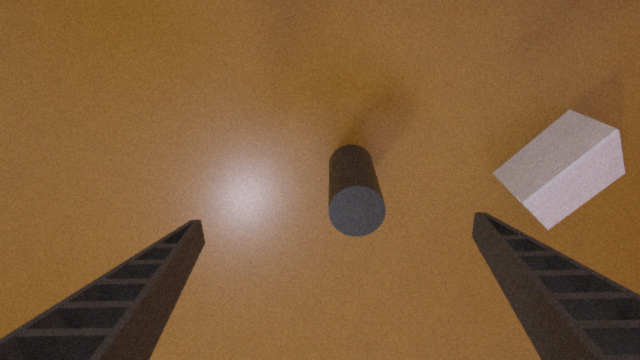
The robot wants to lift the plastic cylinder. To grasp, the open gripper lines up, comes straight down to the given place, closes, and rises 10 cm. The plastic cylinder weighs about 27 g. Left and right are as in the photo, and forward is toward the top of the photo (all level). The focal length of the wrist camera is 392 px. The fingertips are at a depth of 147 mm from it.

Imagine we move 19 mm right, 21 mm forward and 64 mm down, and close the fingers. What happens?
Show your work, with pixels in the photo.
Open fingertips: [273, 131] and [475, 124]
Their height above the table: 22 mm
Way in: clear.
Between the pads: nothing. They close 10 mm to the side of it.
Answer: The fingers miss it, and close on air.

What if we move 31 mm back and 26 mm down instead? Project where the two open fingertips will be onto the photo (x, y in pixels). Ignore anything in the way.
[227, 260] and [443, 255]

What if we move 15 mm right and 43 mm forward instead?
[233, 121] and [540, 110]

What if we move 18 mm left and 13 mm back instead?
[162, 260] and [421, 254]
